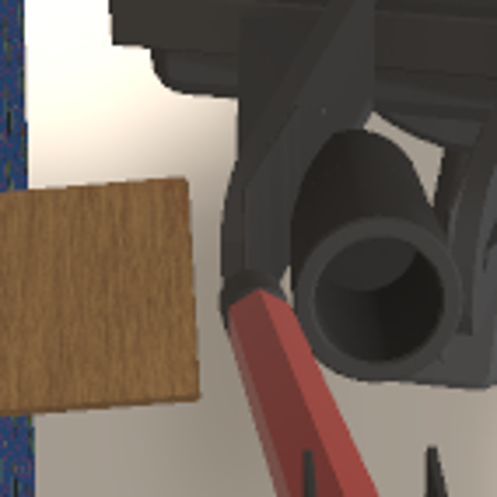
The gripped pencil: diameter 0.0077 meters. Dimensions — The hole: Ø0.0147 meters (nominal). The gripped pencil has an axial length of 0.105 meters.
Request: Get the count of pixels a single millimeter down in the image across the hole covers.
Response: 8.4
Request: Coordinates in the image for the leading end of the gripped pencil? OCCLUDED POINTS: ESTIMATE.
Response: (250, 299)
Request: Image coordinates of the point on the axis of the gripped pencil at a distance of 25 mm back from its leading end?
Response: (273, 359)
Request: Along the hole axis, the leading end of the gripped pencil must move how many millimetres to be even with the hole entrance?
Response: Can't tell exactly when looking along the axis: roughly 0 to 10 mm. A side view would help.
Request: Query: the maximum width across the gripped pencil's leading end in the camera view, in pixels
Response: 49
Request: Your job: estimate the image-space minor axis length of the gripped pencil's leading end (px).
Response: 48
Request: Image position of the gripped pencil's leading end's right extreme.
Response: (275, 299)
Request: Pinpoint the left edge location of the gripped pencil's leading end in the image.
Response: (226, 300)
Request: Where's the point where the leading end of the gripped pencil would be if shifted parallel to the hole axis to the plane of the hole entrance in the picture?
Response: (250, 298)
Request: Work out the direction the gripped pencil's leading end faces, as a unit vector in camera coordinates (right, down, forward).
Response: [-0.09, -0.35, 0.93]
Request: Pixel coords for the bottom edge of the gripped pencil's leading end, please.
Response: (250, 323)
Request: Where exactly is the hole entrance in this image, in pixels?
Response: (377, 301)
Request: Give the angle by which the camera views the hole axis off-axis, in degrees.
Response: 15
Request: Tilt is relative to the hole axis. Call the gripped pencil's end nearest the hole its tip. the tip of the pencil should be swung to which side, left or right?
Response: right
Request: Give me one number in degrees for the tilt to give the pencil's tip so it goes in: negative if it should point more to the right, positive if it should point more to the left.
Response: -6°
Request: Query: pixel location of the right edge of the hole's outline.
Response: (441, 302)
